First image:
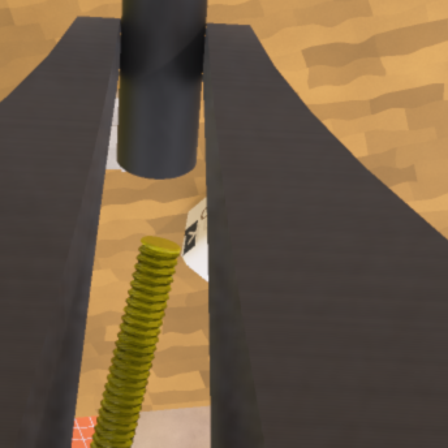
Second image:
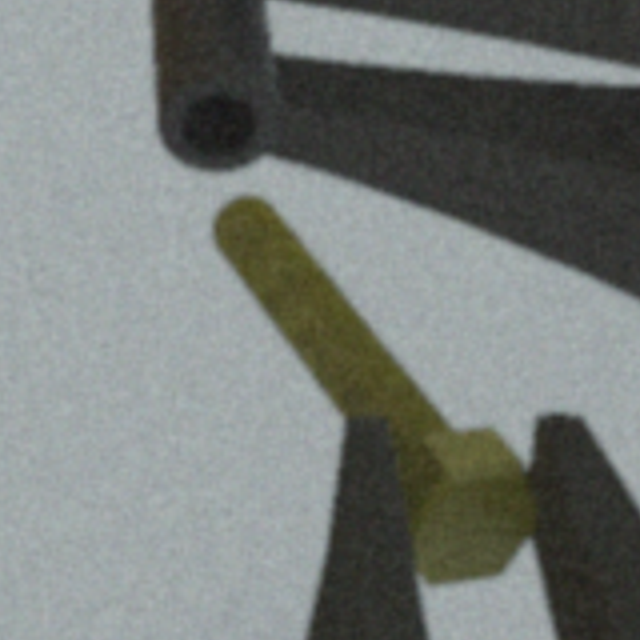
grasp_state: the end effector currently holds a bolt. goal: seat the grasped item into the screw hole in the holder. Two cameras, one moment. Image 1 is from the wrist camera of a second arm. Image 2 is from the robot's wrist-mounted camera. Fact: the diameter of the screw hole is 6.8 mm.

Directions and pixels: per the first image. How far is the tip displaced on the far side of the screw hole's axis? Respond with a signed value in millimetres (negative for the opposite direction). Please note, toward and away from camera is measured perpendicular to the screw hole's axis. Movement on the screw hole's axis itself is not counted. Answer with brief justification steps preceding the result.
The first image: tip at (161, 242), screw hole at (156, 162)
The second image: tip at (242, 223), screw hole at (219, 126)
Let g be the gap along the axis, d the offset away from the first image's camera, and s the offset to the right in the first image
s ≈ 1.3 mm
In the first image it looks 11.1 mm out along the axis: 0.9 g - 0.44 d = 11.1
In the second image it looks 1.1 mm across the axis (right is positive): -0.98 d - 0.21 s = 1.1
Solving: g = 11.6 mm, d = -1.4 mm
=> -1.4
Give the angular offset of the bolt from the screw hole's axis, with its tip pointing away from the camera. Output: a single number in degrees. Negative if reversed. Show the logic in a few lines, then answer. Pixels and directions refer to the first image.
Tip at (161, 242)
30 mm back along its center line: (111, 446)
If it were straight, that would be at (151, 415)
The difference has a component of 42.5 px closer to the camera
At about 5.05 px/mm, that's 42.5 / 5.05 = 8.4 mm
Its tail end leans asin(8.4 / 30) = 16° that way, so its tip points farther from the camera
=> 16
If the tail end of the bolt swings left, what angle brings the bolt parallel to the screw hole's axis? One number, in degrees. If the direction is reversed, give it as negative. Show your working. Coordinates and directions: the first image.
Tip at (161, 242)
30 mm back along its center line: (111, 446)
If it were straight, that would be at (151, 415)
The difference has a component of 37.7 px left
At about 6.84 px/mm, that's 37.7 / 6.84 = 5.5 mm
Its tail end leans asin(5.5 / 30) = 11° that way, so its tip points right
=> -11
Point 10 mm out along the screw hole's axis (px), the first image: (152, 226)
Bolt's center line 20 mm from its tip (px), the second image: (340, 350)
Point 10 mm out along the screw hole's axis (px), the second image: (226, 197)
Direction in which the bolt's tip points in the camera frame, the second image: [-0.30, -0.39, 0.87]
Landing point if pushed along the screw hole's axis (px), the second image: (234, 139)
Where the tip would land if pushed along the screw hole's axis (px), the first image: (165, 167)
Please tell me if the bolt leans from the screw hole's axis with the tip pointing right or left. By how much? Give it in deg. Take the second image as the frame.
18 degrees left
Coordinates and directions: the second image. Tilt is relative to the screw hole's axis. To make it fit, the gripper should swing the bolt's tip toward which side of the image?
Right
